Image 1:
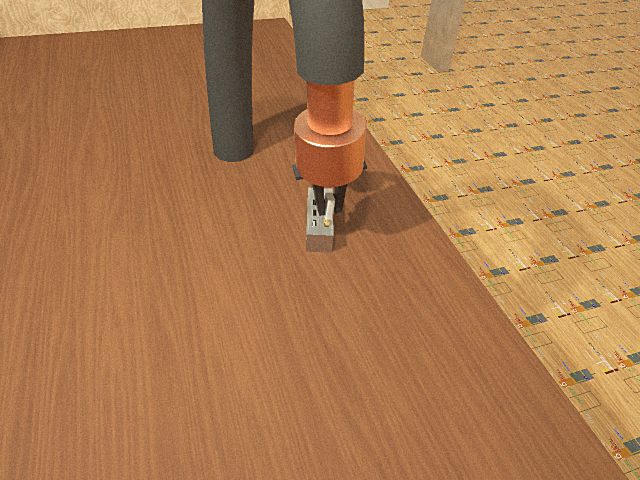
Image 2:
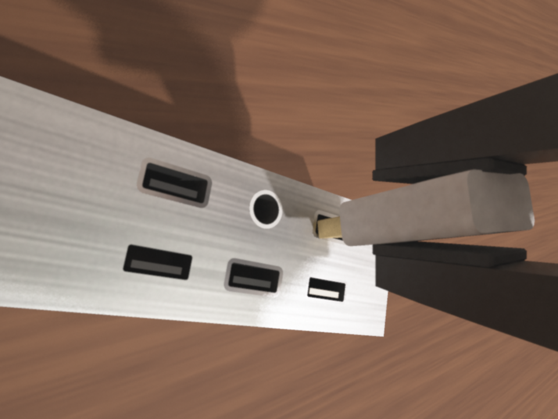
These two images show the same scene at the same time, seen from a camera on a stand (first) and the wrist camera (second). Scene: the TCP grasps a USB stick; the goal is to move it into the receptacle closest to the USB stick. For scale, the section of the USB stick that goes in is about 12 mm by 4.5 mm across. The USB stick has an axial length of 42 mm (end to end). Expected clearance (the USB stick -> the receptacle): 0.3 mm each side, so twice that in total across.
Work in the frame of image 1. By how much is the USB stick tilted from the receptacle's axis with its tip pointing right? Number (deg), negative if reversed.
-3
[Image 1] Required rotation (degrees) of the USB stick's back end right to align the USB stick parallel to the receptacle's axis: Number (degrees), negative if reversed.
-3
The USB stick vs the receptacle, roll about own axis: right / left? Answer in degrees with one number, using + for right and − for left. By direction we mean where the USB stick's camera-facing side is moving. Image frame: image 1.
14
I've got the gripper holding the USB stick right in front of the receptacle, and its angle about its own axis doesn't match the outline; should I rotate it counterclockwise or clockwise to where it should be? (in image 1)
Rotate it 14° clockwise.
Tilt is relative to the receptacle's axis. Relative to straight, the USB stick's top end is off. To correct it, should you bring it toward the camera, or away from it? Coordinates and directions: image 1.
toward
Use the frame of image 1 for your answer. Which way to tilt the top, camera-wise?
Toward the camera.
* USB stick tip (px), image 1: [326, 222]
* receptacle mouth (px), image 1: [326, 223]
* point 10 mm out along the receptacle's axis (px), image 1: [326, 217]
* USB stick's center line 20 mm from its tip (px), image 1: [328, 210]
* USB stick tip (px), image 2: [336, 228]
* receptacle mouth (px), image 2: [334, 228]
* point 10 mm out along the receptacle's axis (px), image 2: [363, 227]
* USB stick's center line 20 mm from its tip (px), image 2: [396, 218]
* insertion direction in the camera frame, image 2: [-0.56, 0.07, 0.83]
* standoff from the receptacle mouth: 1 mm
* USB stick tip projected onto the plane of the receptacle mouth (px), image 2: [334, 229]
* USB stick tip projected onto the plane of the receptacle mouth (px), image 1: [326, 223]
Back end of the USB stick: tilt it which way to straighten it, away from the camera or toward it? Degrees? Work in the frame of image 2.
Away from the camera, 4°
